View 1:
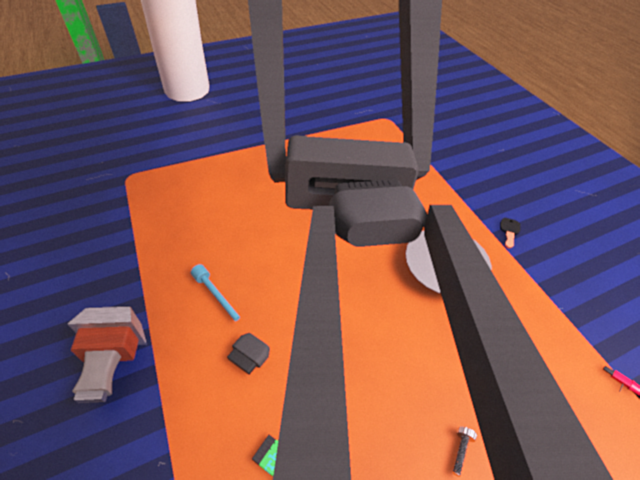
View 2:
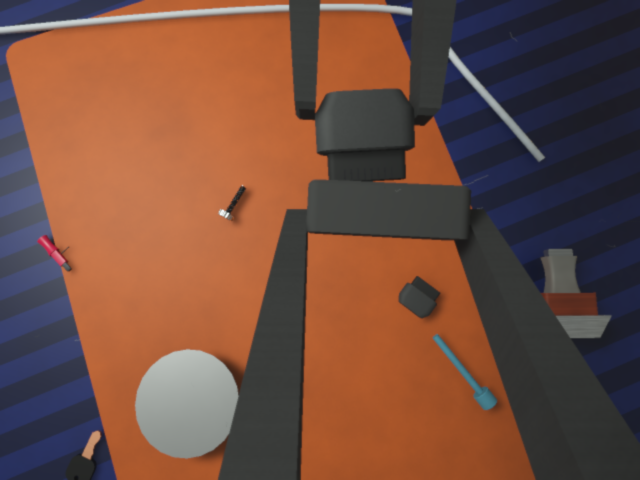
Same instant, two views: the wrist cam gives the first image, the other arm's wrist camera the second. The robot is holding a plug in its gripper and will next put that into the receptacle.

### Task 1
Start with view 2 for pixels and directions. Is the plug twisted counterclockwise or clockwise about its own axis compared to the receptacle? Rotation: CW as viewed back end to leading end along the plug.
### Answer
Counterclockwise
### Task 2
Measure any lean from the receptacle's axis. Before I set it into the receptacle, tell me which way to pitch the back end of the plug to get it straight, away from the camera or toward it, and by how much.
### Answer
Away from the camera by 7°
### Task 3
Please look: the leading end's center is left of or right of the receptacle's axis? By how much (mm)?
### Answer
Left, 9.7 mm
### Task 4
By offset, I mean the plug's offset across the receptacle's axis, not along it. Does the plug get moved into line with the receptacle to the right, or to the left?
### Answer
right
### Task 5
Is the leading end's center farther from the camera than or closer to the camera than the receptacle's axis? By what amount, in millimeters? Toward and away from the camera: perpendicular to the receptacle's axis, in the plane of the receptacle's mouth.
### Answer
Closer, 1.5 mm
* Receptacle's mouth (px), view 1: (341, 187)
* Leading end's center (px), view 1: (367, 190)
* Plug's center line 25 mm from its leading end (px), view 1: (382, 227)
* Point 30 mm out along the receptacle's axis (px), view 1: (345, 241)
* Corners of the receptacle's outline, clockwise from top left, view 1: (308, 176), (375, 180), (372, 197), (307, 193)
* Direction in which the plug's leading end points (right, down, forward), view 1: [-0.12, -0.60, 0.79]
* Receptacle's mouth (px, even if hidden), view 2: (396, 188)
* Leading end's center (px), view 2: (366, 181)
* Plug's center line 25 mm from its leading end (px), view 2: (363, 103)
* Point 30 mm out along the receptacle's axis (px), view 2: (400, 97)
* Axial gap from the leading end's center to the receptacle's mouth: 1.7 mm
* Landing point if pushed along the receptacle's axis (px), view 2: (366, 186)
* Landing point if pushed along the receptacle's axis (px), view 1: (366, 187)
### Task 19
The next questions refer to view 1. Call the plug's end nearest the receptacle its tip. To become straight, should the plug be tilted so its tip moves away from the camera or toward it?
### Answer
It should be tilted so its tip moves toward the camera.
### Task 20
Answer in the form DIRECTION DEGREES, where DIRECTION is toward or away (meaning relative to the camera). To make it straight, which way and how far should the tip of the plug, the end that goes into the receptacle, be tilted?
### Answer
toward 5
